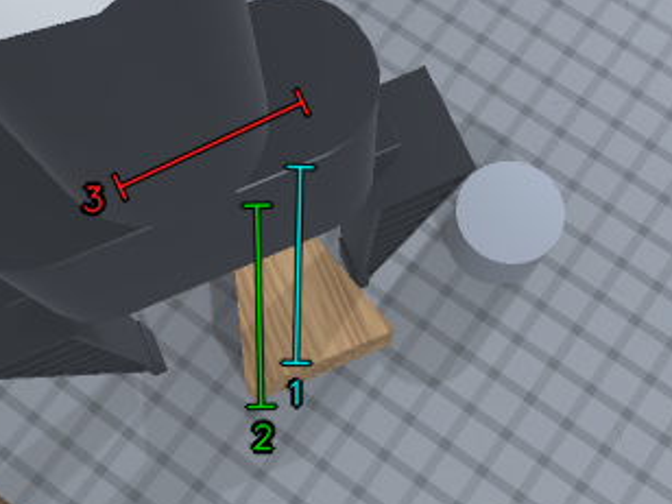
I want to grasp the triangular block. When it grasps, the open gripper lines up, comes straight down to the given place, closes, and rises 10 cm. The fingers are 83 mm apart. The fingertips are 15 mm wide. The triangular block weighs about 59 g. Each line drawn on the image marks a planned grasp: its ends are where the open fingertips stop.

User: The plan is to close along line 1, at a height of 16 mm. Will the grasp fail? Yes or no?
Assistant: Yes
